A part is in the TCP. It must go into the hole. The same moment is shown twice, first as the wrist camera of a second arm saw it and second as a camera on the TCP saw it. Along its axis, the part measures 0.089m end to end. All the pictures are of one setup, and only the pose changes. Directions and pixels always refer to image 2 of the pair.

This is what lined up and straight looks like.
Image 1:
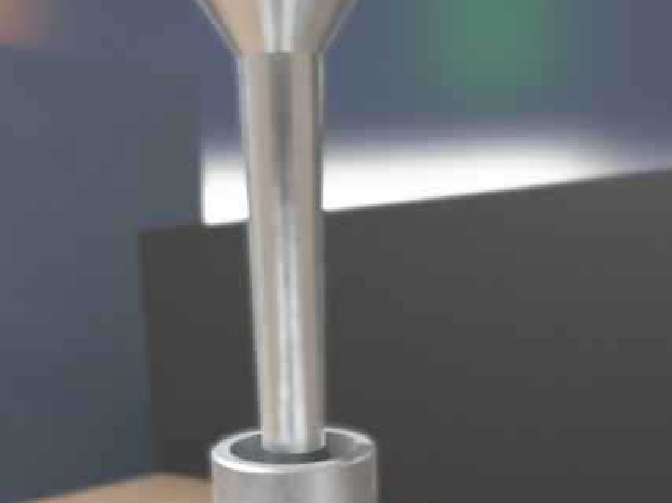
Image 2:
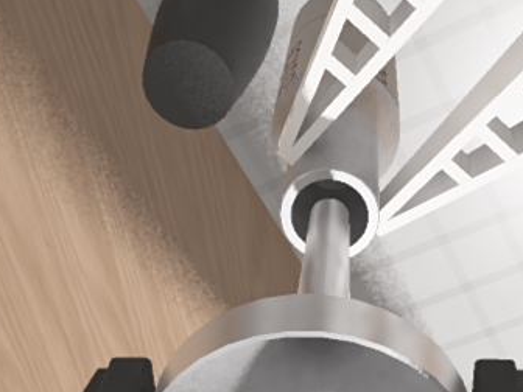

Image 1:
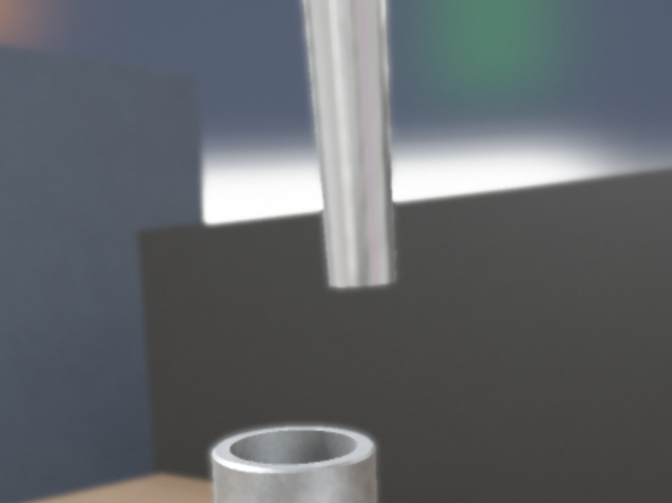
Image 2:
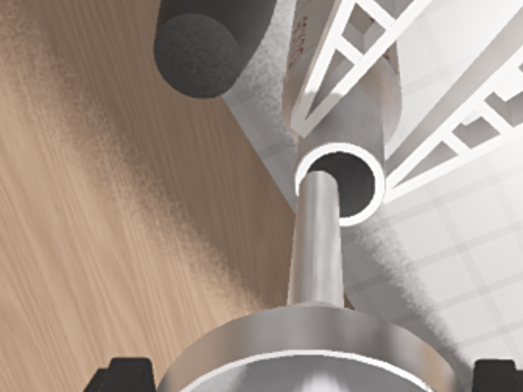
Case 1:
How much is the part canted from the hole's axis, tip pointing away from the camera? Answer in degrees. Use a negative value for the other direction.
-3
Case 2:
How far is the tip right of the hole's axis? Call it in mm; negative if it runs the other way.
-5
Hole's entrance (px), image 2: [340, 185]
